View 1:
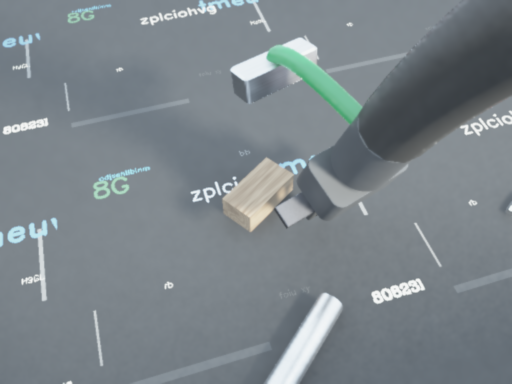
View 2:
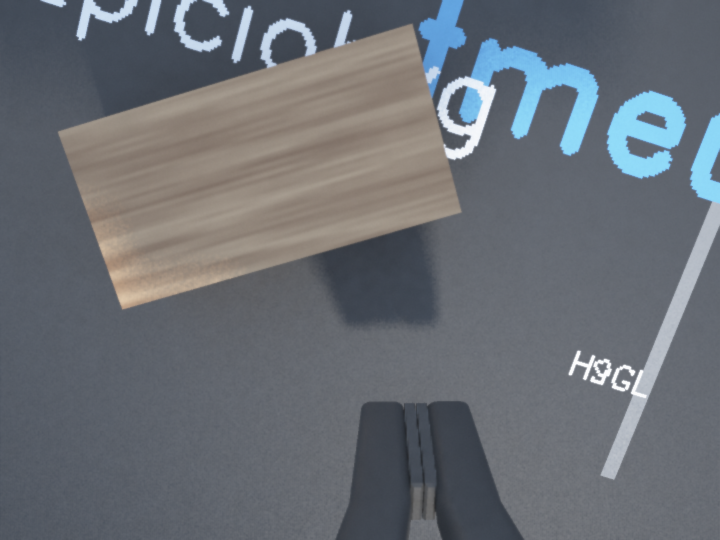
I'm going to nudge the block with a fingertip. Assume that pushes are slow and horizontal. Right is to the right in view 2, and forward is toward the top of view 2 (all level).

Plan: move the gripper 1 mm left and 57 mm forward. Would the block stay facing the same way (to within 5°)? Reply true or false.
false
